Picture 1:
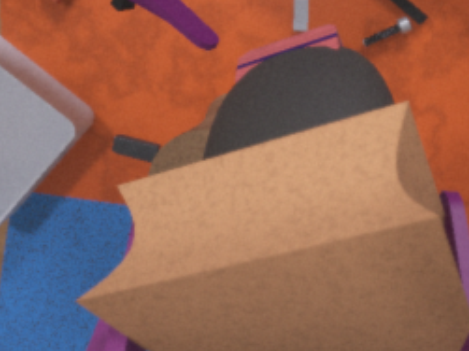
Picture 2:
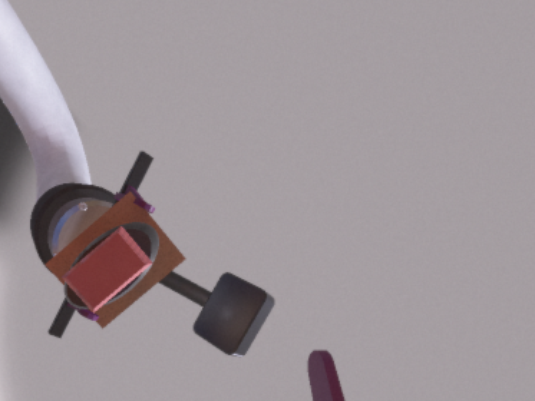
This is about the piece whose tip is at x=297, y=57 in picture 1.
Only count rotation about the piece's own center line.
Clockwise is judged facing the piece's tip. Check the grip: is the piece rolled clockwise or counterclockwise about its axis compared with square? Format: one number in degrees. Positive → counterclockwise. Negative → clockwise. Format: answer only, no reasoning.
-22

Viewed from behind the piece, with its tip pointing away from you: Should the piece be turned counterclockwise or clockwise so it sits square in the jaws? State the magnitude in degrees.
clockwise, 22°

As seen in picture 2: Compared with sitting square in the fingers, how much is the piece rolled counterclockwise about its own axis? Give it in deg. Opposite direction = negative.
-22

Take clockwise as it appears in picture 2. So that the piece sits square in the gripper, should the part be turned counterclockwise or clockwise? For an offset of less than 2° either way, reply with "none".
counterclockwise

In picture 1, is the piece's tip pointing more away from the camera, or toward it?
away
